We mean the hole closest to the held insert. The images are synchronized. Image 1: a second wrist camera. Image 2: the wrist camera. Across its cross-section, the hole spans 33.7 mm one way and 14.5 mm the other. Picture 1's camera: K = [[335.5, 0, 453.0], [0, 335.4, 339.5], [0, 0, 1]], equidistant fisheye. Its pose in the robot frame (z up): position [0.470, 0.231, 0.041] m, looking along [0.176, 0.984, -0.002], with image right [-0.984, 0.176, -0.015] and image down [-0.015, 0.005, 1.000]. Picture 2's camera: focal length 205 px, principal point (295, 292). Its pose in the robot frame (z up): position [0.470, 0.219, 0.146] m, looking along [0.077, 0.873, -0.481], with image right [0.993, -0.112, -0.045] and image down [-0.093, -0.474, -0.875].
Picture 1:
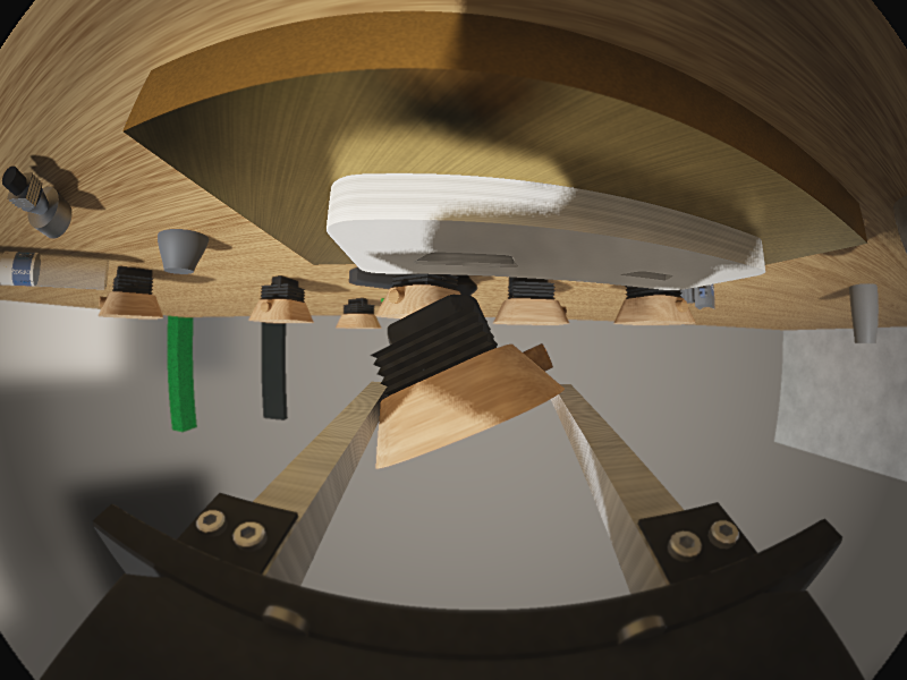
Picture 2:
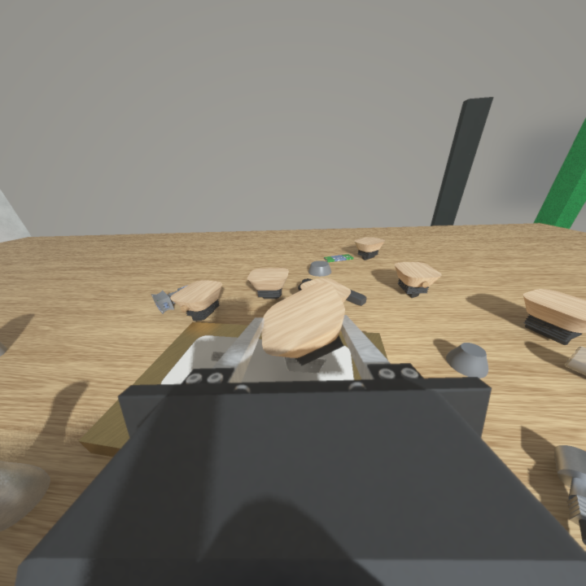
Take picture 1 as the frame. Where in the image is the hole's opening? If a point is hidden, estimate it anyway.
(468, 259)
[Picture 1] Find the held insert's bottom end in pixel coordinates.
(424, 314)
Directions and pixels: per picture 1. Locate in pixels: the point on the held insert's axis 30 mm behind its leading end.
(462, 401)
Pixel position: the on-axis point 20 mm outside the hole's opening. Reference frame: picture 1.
(468, 322)
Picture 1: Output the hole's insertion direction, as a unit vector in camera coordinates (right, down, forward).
[0.02, -1.00, 0.00]
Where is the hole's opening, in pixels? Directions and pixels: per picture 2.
(303, 363)
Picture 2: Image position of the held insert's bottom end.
(321, 346)
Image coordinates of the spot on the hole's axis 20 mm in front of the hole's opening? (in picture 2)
(303, 345)
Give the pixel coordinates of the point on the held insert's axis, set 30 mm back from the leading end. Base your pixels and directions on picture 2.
(304, 322)
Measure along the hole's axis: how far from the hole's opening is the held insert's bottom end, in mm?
17.6 mm
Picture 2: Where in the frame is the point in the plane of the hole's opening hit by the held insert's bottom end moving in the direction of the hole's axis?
(320, 362)
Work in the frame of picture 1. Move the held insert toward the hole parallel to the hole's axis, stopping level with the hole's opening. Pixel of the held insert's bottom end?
(426, 260)
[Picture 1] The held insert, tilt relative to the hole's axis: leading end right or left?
left
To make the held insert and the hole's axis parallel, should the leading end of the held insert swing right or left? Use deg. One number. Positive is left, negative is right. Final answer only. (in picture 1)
-24
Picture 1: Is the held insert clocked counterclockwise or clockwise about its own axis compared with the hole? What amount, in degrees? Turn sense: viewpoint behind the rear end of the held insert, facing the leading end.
counterclockwise, 16°
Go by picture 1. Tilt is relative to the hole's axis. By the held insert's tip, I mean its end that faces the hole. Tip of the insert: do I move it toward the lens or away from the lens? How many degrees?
Toward the lens, 12°
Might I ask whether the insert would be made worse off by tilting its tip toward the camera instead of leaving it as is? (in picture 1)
No
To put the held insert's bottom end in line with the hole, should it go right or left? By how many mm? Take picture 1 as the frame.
right, 13.7 mm
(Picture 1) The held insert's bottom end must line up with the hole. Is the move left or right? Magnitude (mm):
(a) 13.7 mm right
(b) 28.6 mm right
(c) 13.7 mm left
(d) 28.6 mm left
a
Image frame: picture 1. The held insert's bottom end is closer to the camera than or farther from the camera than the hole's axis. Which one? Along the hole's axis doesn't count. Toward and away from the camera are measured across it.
farther
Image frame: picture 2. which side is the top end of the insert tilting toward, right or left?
left
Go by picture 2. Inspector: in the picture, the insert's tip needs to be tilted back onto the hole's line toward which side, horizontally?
Left
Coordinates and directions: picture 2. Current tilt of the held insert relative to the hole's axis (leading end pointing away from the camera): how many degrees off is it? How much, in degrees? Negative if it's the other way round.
12
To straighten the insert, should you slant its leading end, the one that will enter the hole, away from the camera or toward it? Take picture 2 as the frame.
toward
